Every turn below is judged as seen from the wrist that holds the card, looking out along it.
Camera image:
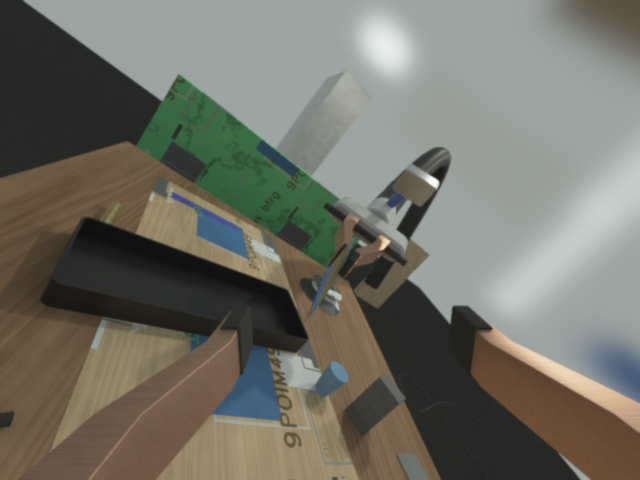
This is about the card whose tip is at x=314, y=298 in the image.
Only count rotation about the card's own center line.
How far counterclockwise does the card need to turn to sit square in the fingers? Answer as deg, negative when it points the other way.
11.7
